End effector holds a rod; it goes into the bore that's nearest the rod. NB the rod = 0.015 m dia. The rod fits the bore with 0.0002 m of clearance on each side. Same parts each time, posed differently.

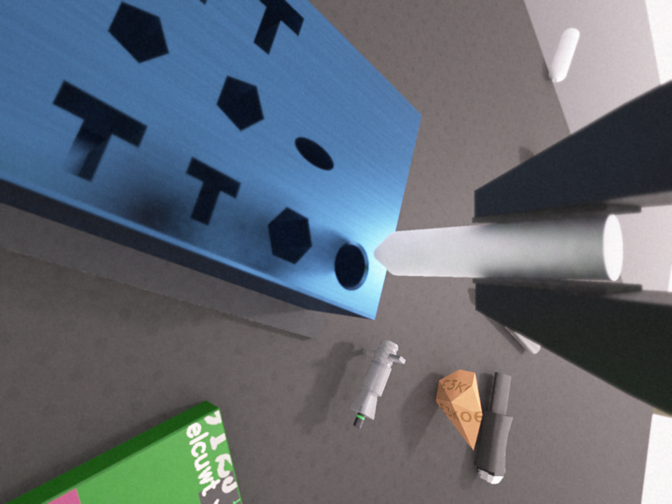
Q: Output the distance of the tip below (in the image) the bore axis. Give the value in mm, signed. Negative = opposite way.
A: -4.3

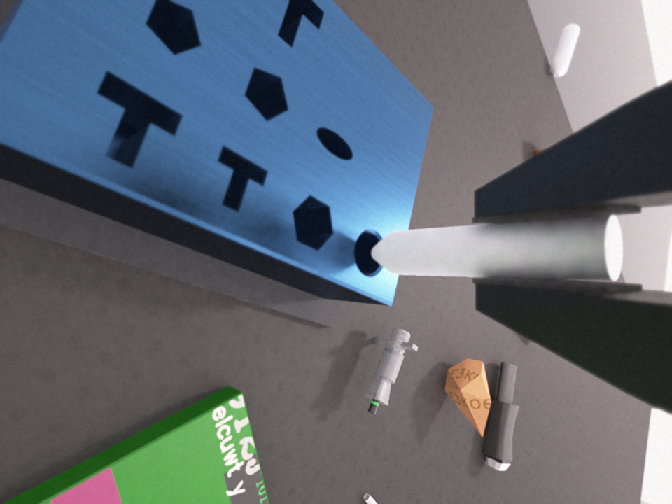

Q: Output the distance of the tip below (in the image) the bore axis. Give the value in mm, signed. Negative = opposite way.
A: 0.0

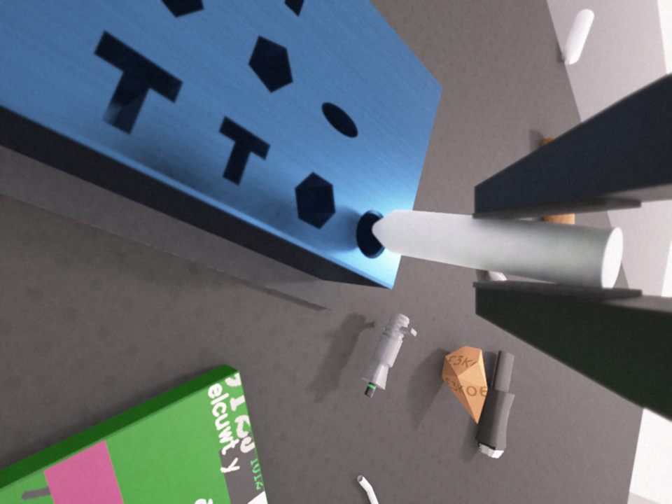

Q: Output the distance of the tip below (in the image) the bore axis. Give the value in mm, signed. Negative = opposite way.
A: -1.9
